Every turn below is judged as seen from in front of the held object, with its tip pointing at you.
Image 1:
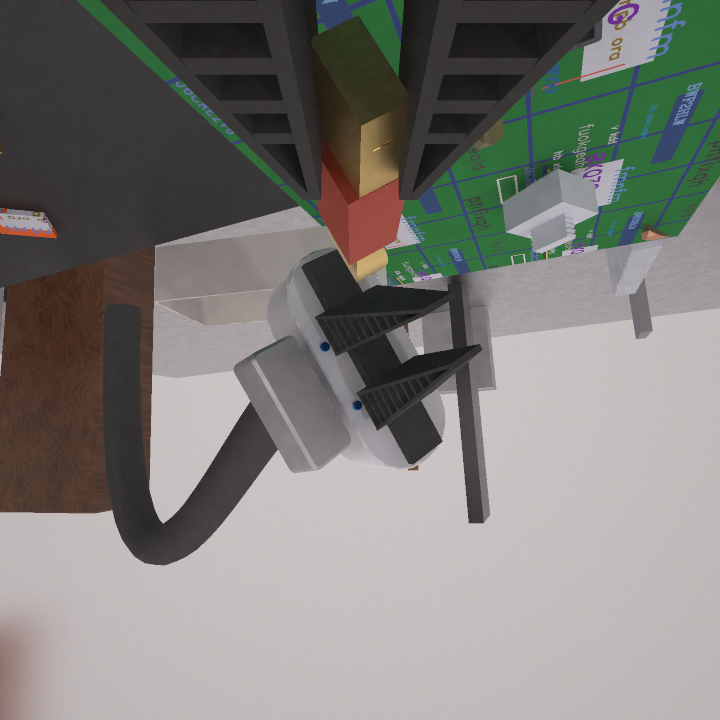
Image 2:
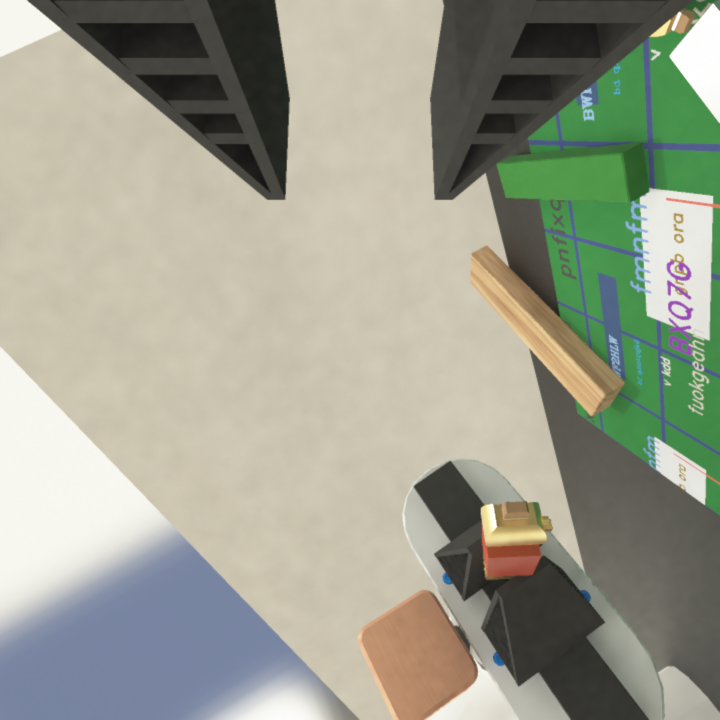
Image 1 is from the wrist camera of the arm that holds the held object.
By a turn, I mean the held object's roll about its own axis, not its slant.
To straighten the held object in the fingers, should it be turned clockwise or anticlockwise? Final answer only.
anticlockwise
